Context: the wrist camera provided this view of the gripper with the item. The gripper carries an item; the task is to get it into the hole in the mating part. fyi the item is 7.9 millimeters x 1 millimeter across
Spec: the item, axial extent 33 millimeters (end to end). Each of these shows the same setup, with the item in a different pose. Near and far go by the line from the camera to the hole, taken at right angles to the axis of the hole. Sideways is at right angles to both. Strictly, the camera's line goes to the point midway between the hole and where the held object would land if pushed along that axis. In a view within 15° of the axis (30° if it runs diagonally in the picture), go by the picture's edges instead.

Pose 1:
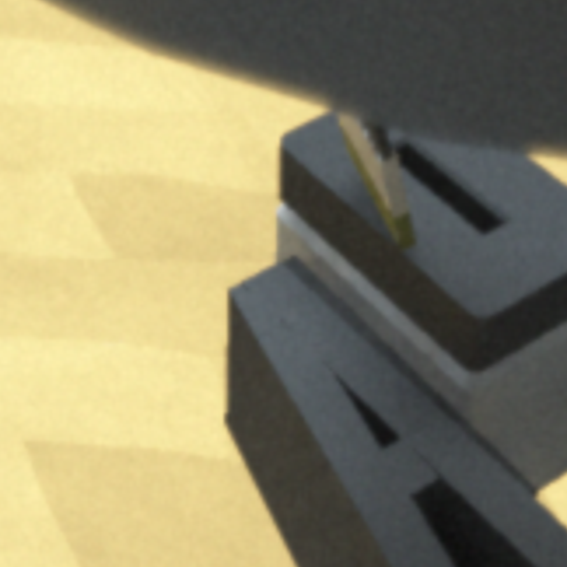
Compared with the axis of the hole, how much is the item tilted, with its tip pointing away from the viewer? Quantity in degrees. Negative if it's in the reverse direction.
15

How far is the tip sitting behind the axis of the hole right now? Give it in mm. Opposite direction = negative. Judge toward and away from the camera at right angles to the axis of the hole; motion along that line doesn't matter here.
-3.1

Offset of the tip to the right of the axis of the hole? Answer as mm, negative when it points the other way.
-3.7

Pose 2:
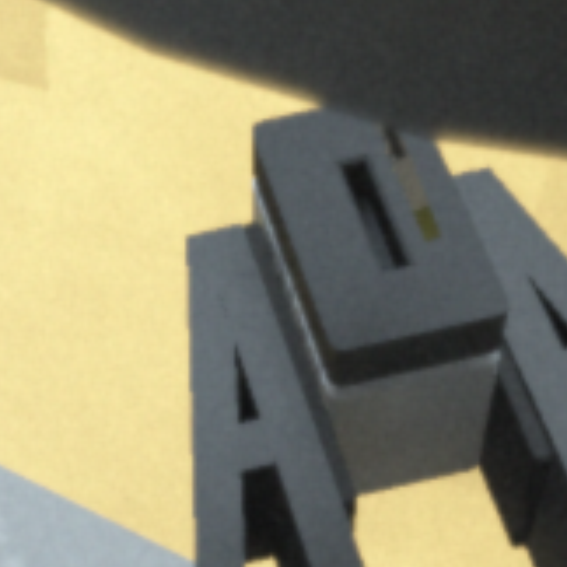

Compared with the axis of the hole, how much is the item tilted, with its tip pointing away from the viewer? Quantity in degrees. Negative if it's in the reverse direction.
7

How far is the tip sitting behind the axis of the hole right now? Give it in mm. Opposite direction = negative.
-4.5

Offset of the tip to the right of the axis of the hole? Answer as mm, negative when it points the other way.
2.1

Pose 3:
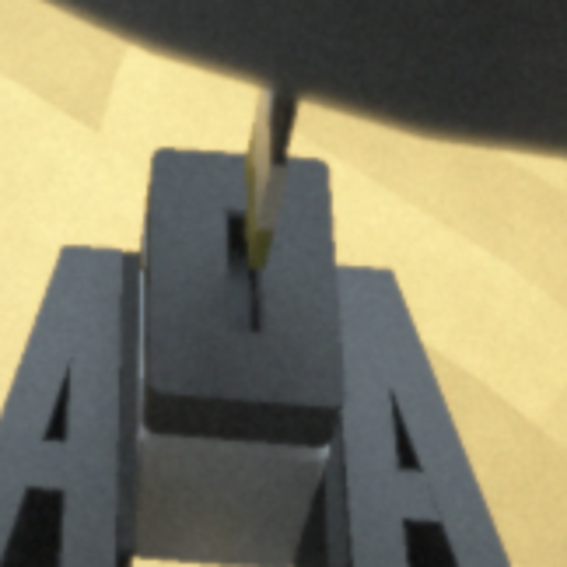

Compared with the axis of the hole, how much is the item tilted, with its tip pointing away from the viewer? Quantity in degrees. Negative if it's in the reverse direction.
0

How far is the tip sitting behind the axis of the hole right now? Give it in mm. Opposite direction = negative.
0.0

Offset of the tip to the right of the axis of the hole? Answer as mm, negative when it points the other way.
0.0

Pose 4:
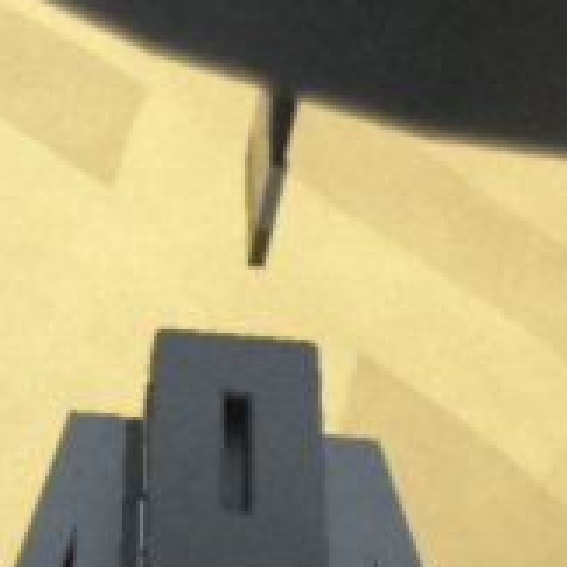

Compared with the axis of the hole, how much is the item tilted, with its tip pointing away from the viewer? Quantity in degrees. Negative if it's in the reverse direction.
0

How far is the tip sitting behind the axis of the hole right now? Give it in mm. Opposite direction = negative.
3.7

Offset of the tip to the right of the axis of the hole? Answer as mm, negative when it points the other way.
-2.2

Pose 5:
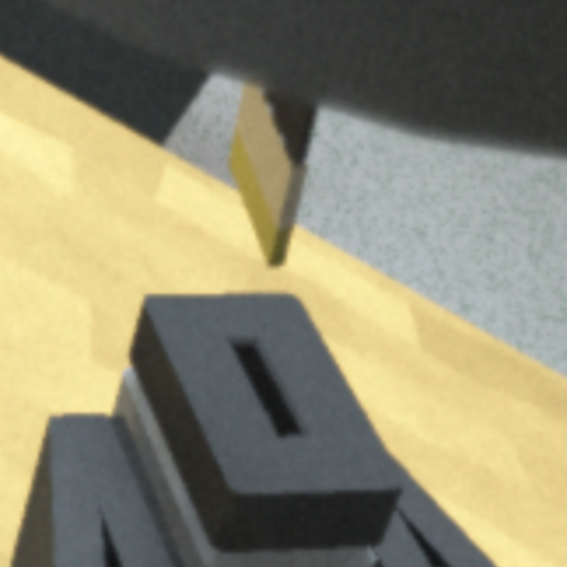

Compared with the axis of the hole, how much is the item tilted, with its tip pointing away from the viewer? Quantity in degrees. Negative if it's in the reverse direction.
21

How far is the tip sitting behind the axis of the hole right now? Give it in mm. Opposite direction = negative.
-2.2

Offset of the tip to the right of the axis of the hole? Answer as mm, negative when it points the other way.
-3.9

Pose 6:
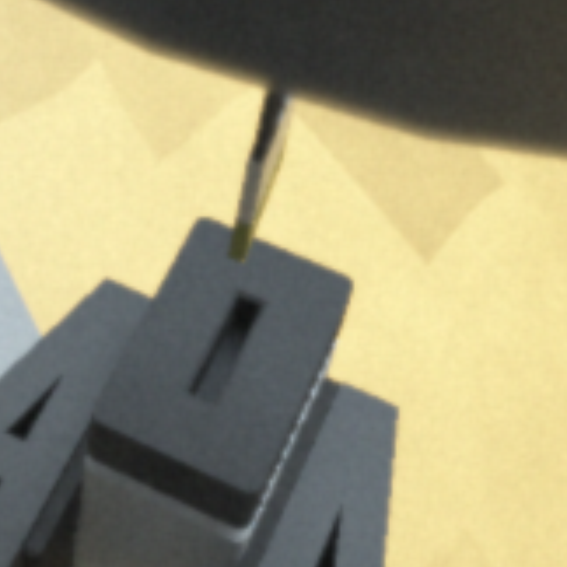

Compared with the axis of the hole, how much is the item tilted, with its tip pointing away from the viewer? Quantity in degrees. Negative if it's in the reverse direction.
2

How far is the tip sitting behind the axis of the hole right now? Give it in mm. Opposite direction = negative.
0.1

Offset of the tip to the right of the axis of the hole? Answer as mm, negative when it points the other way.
-0.1

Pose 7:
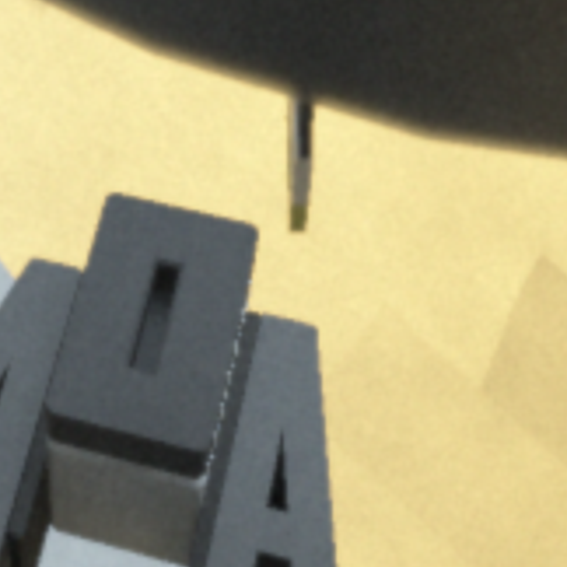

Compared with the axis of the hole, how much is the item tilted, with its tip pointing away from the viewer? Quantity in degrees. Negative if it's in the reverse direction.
6

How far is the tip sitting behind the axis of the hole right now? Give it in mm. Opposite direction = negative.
-0.3

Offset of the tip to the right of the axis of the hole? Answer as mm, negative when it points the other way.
8.1

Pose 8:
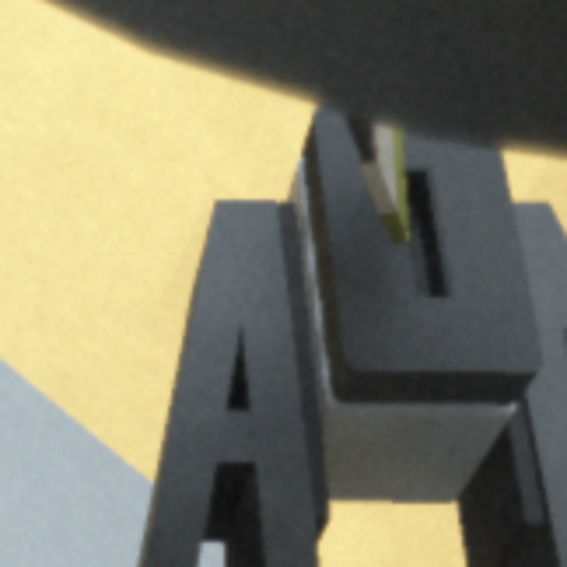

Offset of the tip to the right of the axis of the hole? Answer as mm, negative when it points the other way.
-2.5
